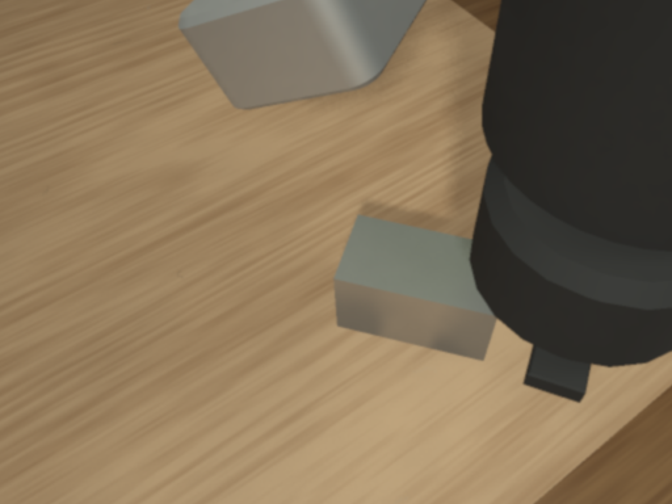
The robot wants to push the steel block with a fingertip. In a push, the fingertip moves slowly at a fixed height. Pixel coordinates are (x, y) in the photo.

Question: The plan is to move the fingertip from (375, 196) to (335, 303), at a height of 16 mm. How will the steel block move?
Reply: It slides, and turns counterclockwise by about 55° (seen from above).
